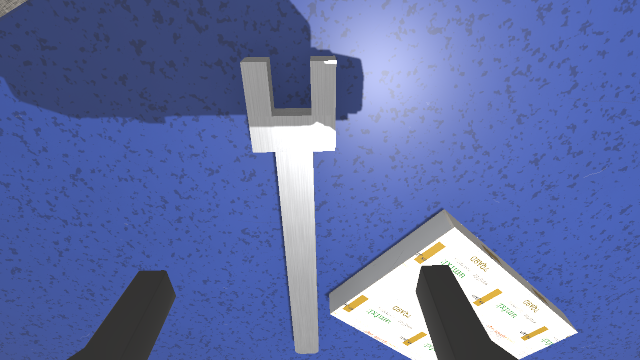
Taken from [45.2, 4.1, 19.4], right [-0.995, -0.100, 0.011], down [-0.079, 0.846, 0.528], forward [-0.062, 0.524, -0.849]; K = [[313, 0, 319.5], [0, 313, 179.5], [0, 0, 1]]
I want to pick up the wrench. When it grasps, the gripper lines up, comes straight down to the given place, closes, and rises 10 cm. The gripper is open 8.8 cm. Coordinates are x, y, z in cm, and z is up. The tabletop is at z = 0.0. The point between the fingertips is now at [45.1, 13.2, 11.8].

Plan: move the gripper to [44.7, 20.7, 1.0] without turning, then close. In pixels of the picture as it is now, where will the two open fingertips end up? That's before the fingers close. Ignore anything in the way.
[245, 237] and [358, 235]

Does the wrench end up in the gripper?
Yes.

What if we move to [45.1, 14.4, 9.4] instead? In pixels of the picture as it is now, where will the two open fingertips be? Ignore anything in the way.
[197, 258] and [395, 254]

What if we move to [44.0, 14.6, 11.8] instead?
[206, 311] and [436, 306]
